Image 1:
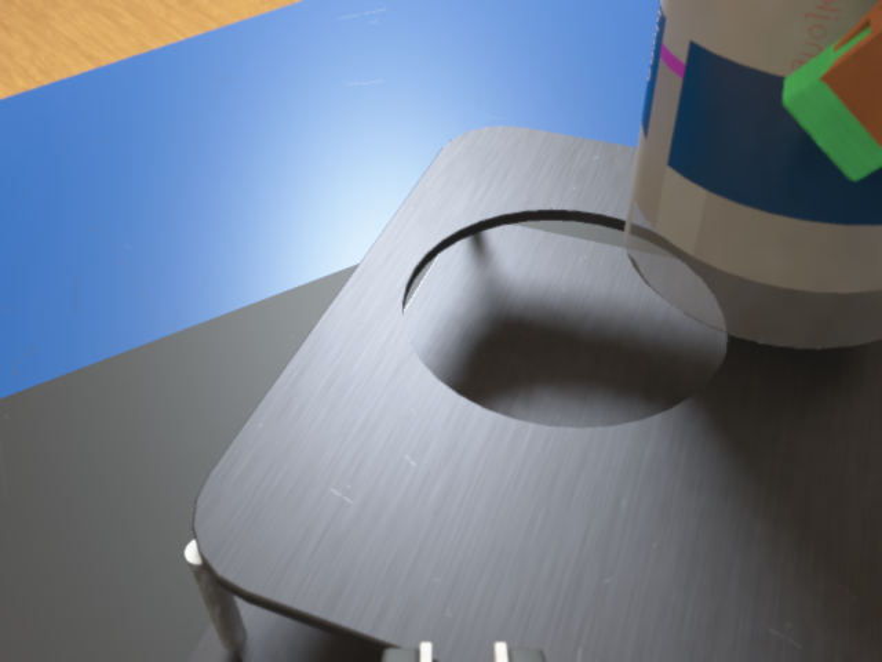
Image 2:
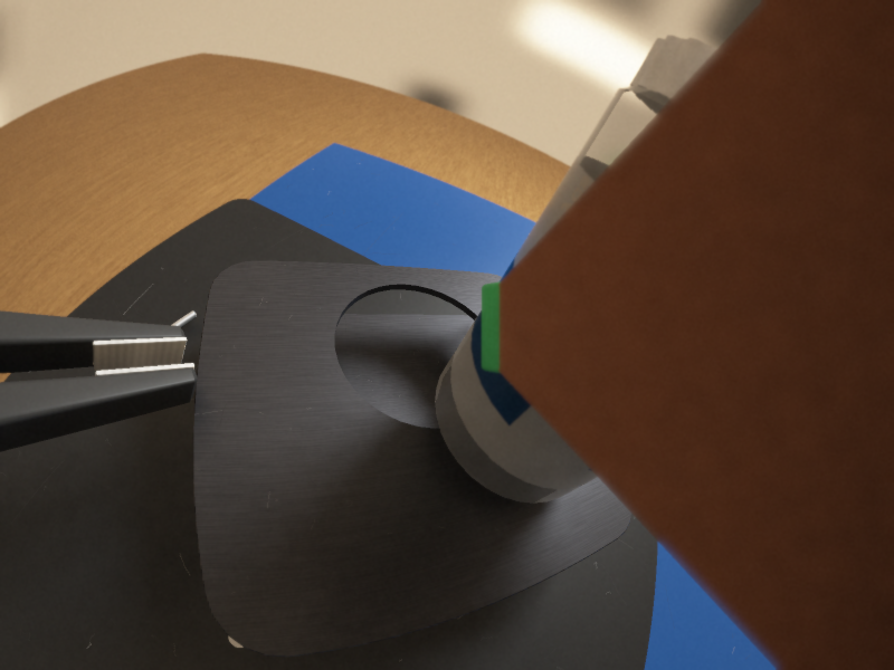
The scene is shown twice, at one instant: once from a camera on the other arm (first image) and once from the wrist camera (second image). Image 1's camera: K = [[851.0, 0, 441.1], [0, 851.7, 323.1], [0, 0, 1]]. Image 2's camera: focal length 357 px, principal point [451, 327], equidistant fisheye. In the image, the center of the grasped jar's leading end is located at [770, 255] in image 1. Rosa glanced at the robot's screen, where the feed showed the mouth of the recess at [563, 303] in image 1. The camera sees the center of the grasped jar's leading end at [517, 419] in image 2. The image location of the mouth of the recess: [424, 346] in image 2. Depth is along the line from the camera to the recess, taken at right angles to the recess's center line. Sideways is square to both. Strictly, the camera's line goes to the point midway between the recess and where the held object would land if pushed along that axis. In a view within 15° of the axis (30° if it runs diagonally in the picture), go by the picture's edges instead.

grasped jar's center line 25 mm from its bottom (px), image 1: [803, 147]
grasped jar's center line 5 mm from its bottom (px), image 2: [524, 412]
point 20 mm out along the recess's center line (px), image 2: [442, 310]
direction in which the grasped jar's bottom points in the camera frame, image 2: [-0.38, 0.65, 0.66]
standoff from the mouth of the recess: 7.6 mm
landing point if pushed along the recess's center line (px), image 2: [506, 429]
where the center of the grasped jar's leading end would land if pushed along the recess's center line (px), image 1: [761, 284]

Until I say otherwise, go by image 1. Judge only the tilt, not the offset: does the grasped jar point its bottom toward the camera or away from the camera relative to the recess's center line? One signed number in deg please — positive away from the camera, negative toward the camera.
-2

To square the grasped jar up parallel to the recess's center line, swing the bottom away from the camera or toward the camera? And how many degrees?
2 degrees away

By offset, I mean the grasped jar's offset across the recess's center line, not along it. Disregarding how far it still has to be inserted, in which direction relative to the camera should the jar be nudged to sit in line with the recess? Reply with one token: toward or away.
toward

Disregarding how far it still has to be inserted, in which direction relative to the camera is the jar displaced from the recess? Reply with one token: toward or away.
away

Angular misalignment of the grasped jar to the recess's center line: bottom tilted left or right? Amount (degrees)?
0 degrees

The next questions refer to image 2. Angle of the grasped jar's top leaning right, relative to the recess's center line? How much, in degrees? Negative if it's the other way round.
1
